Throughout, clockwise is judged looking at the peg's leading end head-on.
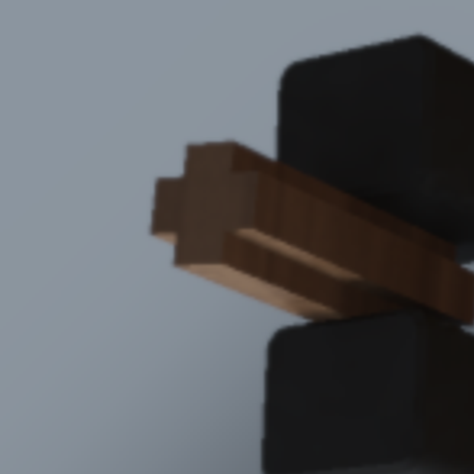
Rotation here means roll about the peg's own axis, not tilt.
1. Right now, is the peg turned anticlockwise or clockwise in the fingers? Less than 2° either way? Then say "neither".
Clockwise
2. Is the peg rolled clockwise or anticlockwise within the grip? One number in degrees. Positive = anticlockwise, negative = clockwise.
-4.6
